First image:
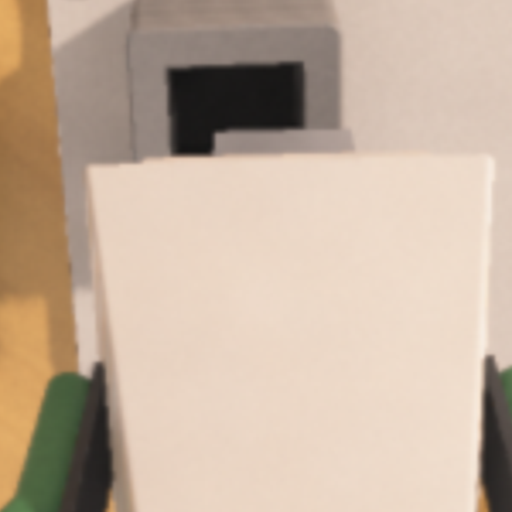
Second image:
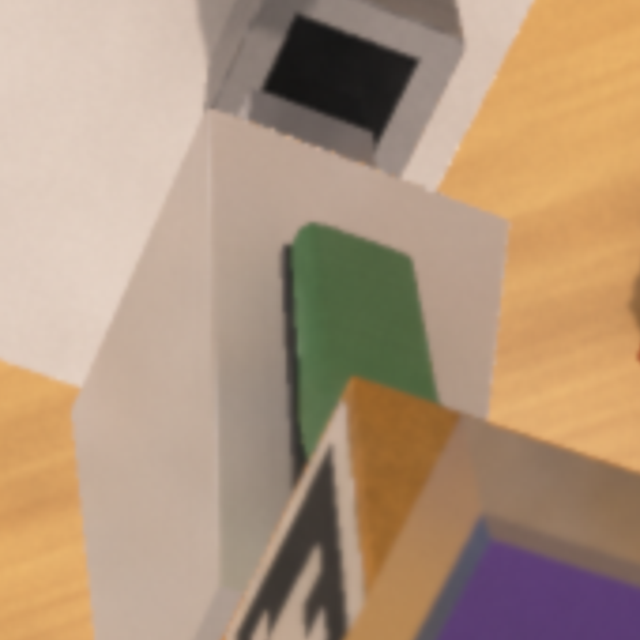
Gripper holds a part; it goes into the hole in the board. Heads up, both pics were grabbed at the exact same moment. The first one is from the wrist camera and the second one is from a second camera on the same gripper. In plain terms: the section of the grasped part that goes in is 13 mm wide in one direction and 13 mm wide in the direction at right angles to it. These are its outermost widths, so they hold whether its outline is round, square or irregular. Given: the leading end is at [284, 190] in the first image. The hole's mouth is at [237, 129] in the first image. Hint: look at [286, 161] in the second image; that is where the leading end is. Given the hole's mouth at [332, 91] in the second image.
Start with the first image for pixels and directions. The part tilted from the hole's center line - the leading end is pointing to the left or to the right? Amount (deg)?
Right, 1 degree

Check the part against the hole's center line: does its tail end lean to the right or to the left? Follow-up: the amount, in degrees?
Left, 1 degree

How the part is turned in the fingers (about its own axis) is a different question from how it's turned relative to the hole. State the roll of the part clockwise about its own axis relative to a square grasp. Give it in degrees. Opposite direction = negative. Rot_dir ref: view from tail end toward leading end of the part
0

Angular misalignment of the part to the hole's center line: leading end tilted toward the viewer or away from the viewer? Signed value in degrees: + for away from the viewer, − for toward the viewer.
0

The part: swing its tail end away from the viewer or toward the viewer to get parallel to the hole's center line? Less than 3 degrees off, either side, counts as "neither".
neither

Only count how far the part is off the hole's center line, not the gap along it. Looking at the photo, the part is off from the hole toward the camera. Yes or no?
No

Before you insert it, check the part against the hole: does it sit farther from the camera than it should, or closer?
Farther

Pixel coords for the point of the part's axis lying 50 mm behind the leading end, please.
[297, 468]

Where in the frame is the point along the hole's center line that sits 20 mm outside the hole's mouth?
[240, 204]

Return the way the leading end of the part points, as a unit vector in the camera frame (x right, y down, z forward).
[0.03, -0.43, 0.90]

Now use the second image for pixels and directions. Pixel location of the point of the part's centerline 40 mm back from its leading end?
[284, 422]

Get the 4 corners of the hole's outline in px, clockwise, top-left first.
[297, 15], [416, 60], [365, 164], [248, 121]

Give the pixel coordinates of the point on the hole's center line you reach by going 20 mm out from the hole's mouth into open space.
[335, 195]

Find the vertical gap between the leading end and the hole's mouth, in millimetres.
9.2 mm

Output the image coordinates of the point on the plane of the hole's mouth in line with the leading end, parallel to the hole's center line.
[287, 115]

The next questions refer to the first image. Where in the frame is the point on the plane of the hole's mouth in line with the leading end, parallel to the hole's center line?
[280, 157]

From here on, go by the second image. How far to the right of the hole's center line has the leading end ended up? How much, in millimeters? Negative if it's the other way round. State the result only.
-4.7
